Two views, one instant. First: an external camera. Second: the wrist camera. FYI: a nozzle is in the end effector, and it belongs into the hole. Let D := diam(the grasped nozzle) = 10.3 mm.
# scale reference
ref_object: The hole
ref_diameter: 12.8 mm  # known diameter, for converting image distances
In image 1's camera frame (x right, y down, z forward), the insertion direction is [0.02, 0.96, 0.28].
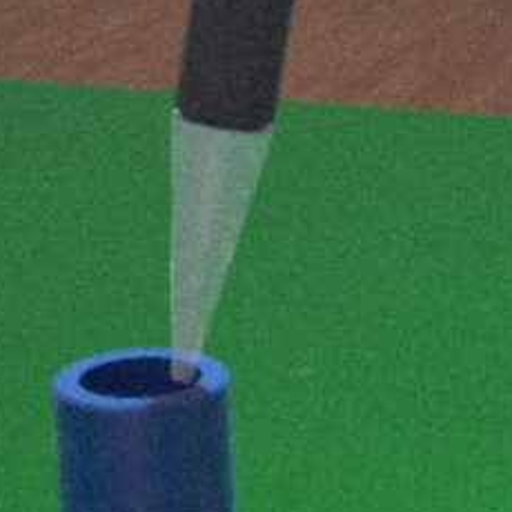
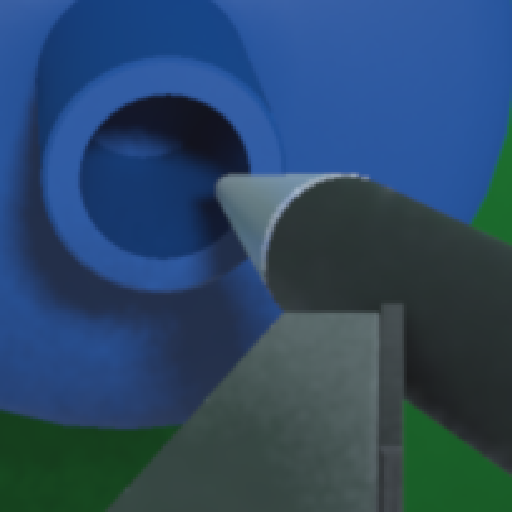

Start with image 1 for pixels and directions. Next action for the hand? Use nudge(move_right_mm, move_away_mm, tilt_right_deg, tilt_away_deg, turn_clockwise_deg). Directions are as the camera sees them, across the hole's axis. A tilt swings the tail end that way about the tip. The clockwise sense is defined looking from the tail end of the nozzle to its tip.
nudge(-4.2, 2.4, -12, -4, 0)
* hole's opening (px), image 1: (140, 377)
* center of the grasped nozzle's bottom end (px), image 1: (181, 378)
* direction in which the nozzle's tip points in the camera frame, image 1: [-0.18, 0.97, 0.17]
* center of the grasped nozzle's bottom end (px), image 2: (229, 189)
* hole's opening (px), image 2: (165, 177)
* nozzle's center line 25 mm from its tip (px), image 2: (328, 247)
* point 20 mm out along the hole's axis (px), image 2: (185, 264)
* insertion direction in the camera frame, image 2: [-0.16, -0.22, 0.96]
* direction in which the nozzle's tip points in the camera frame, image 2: [-0.33, -0.08, 0.94]
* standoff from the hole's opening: 0.4 mm
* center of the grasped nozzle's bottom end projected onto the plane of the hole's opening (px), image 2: (228, 188)
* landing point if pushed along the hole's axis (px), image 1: (181, 382)

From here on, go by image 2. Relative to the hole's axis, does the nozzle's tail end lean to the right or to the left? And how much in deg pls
11 degrees right

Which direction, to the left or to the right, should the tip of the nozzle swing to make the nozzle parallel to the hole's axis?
right
